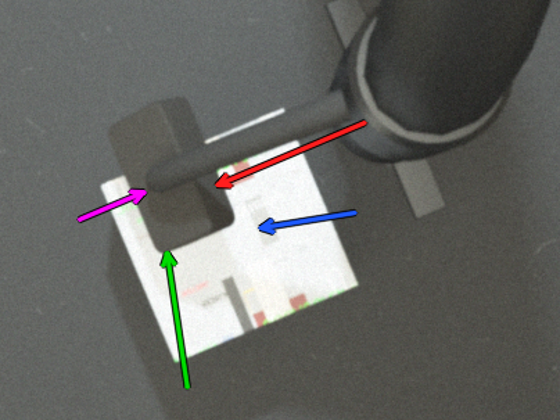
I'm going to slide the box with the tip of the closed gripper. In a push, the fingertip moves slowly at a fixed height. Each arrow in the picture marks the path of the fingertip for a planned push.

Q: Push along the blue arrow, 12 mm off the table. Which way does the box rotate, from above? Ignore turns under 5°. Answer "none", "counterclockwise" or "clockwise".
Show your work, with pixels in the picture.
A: The push goes from (354, 212) to (261, 228).
In the picture, it goes mostly left.
The center of mass is at (229, 234).
The push's line passes through the center of mass.
Pushing left, through the center of mass, slides it with almost no turn.
Answer: none
